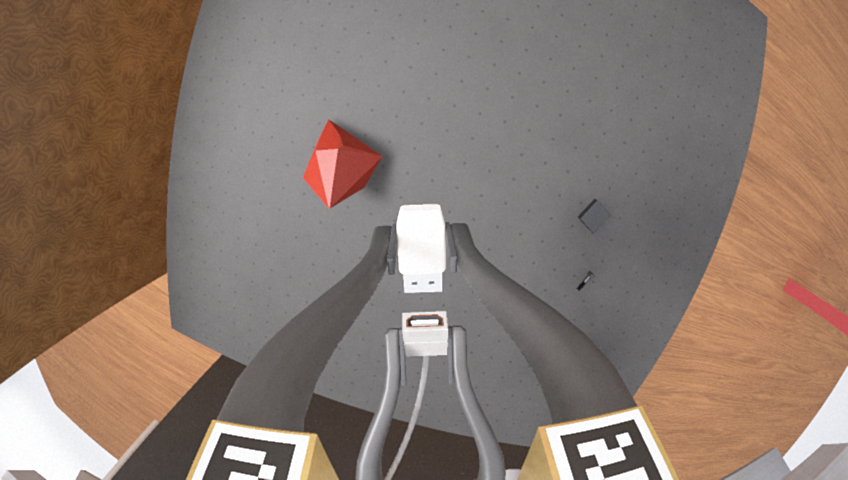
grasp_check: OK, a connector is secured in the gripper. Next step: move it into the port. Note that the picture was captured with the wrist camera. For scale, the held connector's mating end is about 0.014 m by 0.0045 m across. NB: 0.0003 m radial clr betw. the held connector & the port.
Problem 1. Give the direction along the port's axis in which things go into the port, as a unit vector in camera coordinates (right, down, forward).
[0.04, 0.73, 0.69]
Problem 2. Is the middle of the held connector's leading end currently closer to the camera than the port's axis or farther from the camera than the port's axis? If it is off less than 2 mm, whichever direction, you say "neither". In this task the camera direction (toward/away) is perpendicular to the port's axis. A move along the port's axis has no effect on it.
neither
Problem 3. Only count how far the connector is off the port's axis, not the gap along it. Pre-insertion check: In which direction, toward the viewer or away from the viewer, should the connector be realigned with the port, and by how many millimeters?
Toward the viewer, 1.6 mm
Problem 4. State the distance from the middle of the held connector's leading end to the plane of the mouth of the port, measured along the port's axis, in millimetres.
19.8
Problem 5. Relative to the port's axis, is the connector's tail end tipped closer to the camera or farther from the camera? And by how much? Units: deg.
18° farther
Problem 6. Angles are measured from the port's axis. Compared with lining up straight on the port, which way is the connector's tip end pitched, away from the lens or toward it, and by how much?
Toward the lens, 18°
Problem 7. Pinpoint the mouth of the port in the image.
(424, 320)
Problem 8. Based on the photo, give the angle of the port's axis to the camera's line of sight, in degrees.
33
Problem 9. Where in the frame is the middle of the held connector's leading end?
(423, 289)
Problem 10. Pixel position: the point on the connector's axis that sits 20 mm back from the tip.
(421, 242)
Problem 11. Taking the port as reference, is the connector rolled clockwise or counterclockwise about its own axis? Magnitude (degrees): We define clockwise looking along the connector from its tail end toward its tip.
0°
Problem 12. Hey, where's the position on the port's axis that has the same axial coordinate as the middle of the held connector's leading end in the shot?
(423, 292)
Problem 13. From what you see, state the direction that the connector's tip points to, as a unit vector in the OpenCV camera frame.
[0.04, 0.90, 0.43]
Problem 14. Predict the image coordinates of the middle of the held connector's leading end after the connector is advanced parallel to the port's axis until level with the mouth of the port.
(424, 317)
